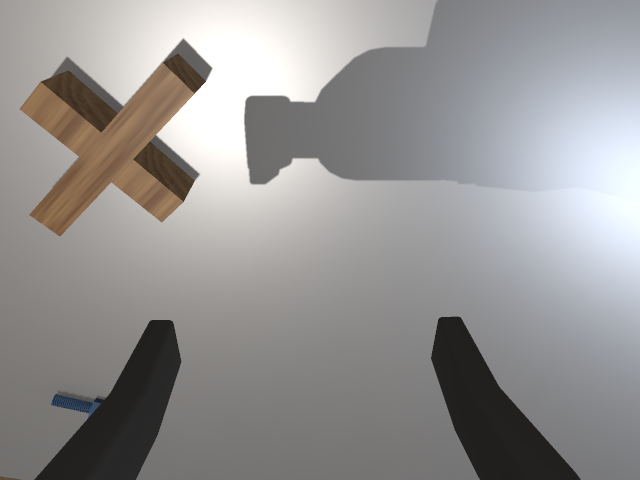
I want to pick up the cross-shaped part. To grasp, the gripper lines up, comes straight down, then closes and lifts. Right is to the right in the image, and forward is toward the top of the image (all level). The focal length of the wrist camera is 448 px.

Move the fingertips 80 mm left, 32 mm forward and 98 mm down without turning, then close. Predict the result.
It's held firmly, and lifts cleanly.

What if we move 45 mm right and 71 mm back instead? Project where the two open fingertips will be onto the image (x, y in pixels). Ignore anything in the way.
(316, 470) and (519, 466)

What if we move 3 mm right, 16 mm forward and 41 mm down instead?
(204, 236) and (421, 234)
